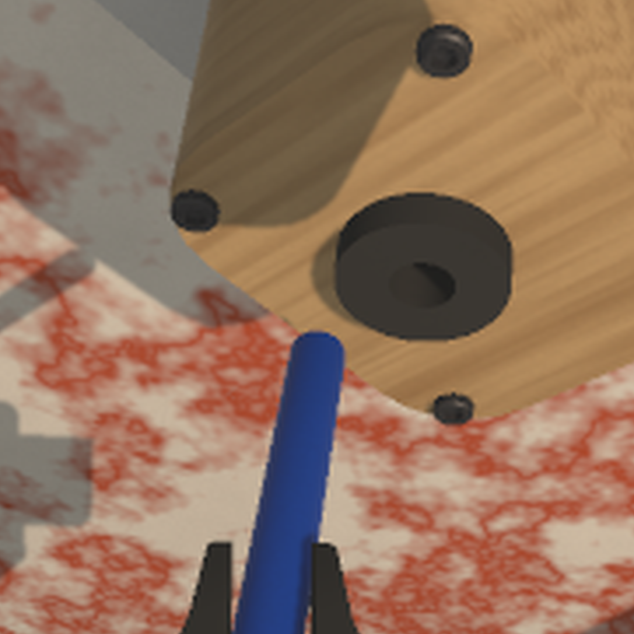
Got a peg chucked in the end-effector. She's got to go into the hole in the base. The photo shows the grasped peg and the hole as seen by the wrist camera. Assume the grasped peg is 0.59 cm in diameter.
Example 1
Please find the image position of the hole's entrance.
x=422, y=286

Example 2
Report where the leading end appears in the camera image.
x=317, y=354

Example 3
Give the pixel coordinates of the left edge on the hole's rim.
x=388, y=282

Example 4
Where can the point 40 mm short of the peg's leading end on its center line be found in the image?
x=270, y=620

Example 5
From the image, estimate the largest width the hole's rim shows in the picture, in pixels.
67 px

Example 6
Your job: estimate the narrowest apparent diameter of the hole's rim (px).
45 px

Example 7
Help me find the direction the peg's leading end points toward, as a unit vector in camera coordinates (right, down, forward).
[0.06, -0.63, 0.78]

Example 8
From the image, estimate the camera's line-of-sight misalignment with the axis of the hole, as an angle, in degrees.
49.1°

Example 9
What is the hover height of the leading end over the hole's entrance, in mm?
5.4 mm

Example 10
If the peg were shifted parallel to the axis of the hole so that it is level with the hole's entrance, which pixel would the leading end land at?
x=322, y=314

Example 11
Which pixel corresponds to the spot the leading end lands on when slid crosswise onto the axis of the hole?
x=419, y=327

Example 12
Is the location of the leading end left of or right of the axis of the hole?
left

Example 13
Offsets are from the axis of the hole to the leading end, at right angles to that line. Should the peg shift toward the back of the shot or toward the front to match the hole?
Toward the front

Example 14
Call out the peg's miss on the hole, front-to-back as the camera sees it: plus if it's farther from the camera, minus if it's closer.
+6.2 mm

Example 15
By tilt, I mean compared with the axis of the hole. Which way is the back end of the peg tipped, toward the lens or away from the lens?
Toward the lens

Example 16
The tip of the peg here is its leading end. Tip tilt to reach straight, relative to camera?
19.1° toward the camera.
